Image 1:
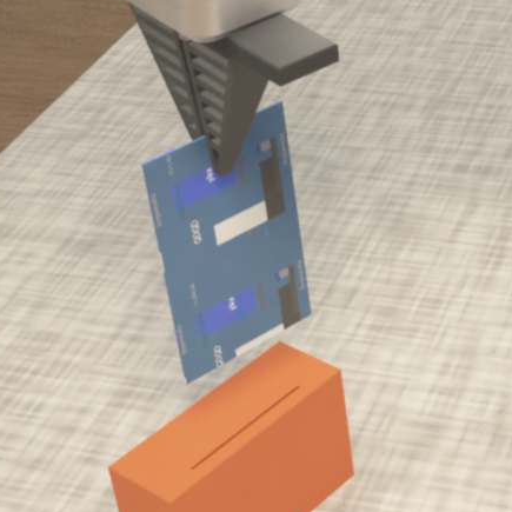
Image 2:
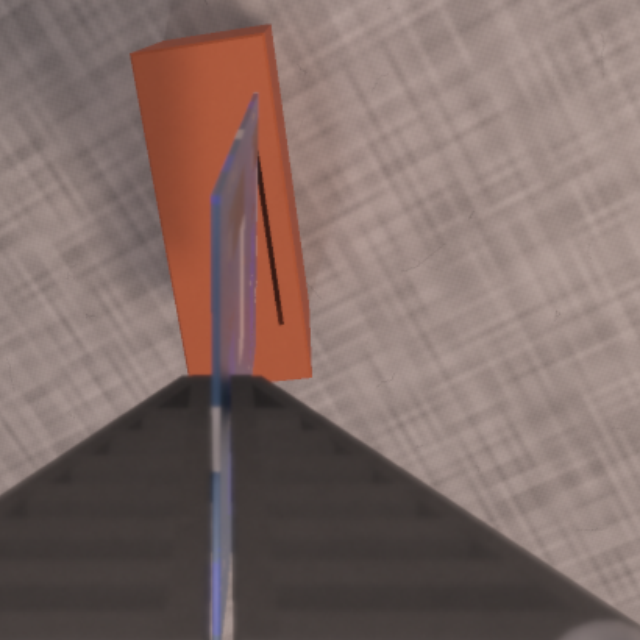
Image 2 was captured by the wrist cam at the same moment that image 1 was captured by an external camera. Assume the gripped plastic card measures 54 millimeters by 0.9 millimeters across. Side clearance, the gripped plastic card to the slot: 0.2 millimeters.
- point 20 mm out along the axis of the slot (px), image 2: (262, 245)
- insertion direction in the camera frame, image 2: [0.09, -0.28, 0.96]
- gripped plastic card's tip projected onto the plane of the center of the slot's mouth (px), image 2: (260, 190)
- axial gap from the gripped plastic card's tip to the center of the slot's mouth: 30 mm
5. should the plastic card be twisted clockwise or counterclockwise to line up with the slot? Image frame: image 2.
counterclockwise
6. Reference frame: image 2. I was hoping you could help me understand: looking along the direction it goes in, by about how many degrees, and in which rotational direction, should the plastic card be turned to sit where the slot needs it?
9° counterclockwise
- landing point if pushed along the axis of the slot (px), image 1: (261, 414)
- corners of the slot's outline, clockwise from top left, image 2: (247, 113), (253, 112), (283, 321), (278, 321)
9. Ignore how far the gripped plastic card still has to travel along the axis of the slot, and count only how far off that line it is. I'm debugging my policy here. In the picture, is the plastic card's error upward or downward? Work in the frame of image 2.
Upward
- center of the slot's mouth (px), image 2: (266, 220)
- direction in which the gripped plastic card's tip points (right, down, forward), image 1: [0.07, 0.84, 0.54]
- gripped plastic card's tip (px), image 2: (254, 224)
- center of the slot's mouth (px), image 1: (246, 426)
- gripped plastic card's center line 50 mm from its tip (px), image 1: (230, 227)
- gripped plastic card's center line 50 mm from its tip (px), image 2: (238, 316)
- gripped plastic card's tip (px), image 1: (250, 348)
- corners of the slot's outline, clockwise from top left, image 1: (191, 467), (295, 386), (298, 388), (194, 468)
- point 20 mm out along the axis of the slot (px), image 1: (239, 382)
